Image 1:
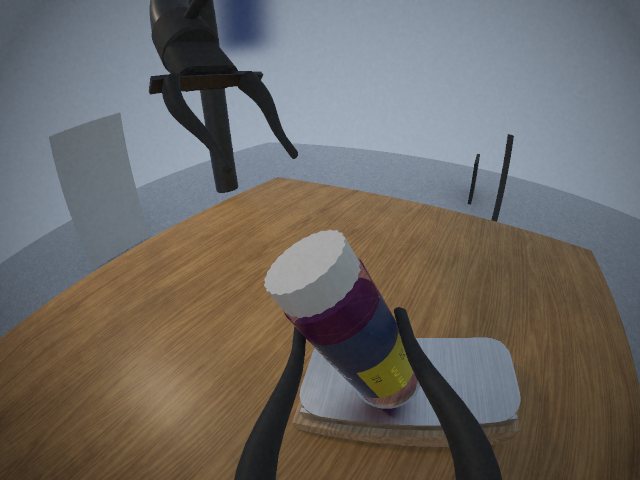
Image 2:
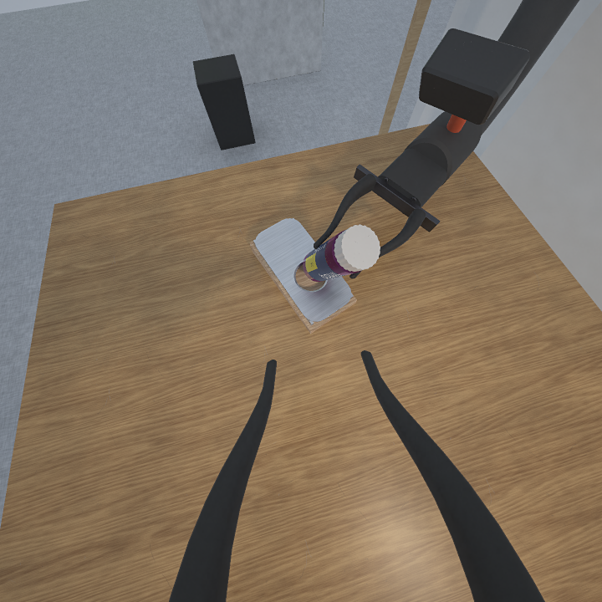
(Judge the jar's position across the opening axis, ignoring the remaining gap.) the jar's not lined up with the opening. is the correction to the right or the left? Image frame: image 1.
to the left
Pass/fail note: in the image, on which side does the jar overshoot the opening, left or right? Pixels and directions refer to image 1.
Right
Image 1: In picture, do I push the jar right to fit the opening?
No
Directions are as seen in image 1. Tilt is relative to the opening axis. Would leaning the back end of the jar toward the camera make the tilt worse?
Yes
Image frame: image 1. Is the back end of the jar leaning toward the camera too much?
Yes
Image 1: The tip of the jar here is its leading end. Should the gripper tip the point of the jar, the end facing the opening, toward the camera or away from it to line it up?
Toward the camera
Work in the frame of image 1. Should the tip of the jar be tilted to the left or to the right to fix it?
The tip should be tilted to the left.
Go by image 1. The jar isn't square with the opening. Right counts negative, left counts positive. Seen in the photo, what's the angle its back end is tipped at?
21°
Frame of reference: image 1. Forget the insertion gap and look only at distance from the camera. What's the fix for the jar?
Move it away from the camera.
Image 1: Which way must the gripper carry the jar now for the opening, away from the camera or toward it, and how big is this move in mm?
Away from the camera, 7.9 mm.
